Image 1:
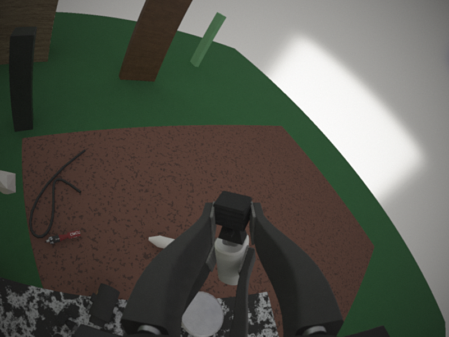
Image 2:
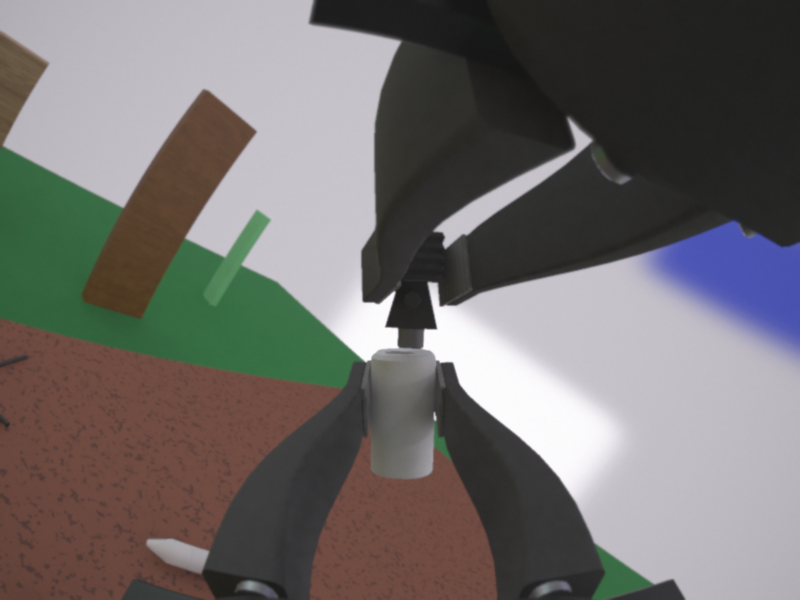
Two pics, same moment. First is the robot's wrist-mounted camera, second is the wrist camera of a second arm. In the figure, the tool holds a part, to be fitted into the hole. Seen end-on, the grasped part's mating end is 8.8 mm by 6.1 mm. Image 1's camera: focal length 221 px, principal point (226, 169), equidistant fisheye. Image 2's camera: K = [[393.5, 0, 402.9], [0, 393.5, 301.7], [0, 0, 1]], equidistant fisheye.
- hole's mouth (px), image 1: (229, 241)
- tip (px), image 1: (232, 242)
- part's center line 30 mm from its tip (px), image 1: (232, 209)
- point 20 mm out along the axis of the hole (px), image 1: (228, 220)
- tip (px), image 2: (410, 347)
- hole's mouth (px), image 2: (400, 352)
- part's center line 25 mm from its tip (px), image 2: (413, 270)
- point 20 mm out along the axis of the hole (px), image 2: (400, 291)
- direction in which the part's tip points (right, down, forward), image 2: [-0.04, 1.00, 0.01]
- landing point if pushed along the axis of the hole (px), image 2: (410, 353)
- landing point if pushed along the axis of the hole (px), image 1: (232, 244)

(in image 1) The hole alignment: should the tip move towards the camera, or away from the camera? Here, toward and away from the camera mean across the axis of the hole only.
away

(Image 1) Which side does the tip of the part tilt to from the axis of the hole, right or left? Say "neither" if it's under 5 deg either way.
neither

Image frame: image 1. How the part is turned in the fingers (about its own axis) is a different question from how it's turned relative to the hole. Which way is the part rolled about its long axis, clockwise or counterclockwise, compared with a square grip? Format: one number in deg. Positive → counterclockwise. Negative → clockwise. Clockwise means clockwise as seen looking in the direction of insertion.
-21

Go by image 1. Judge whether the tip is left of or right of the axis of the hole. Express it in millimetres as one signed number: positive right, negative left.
2.4

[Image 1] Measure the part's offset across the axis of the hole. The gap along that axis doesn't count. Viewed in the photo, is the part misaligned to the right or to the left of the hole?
Right

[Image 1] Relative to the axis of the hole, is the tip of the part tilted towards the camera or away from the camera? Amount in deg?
away, 1 deg

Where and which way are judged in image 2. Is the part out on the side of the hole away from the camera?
No

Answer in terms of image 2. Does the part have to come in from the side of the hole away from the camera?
No
